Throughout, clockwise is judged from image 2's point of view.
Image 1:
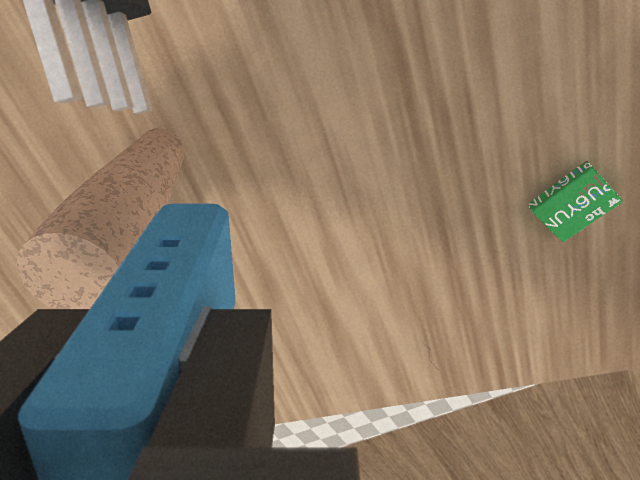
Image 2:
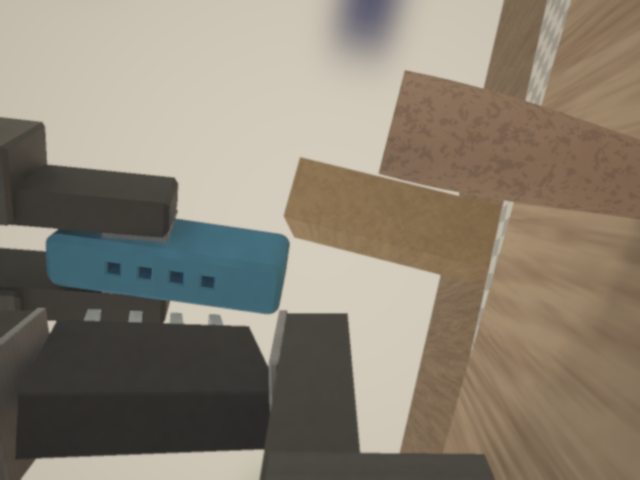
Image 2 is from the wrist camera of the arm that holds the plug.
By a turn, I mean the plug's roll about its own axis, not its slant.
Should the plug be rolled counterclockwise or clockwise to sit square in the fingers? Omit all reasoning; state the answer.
Counterclockwise
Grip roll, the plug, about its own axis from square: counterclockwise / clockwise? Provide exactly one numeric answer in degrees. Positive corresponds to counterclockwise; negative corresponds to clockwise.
-8
